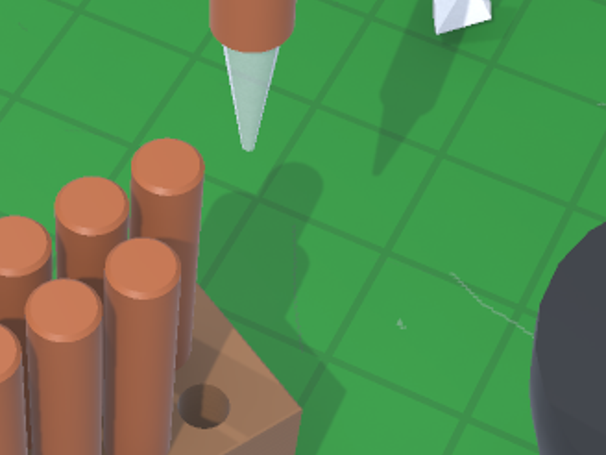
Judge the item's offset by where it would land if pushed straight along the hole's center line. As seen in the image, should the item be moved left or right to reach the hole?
Left
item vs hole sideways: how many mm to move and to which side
4.0 mm, left
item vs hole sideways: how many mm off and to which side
4.0 mm, right
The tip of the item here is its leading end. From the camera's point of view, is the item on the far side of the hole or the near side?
The far side
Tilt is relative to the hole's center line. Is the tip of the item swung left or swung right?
It's swung right.
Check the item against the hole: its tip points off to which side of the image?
Right
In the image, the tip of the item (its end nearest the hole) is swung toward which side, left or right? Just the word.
right
